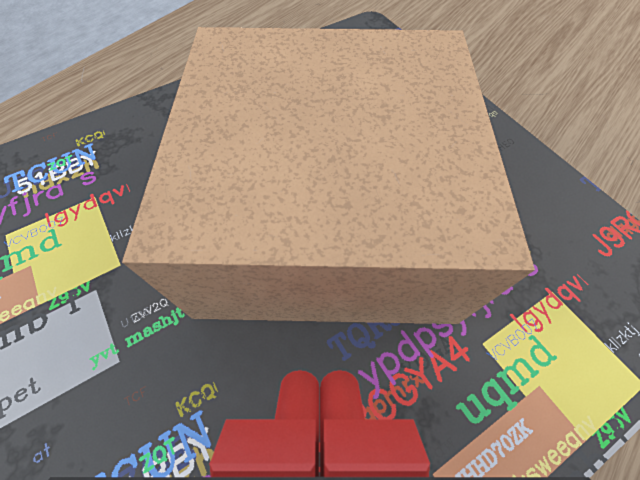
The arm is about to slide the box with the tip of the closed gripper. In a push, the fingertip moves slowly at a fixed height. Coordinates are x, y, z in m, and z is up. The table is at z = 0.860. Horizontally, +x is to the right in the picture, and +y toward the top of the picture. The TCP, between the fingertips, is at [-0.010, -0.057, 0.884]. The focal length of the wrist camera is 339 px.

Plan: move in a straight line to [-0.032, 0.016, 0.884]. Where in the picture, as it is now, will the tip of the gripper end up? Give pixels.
[272, 218]

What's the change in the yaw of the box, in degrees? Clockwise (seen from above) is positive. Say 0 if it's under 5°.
16
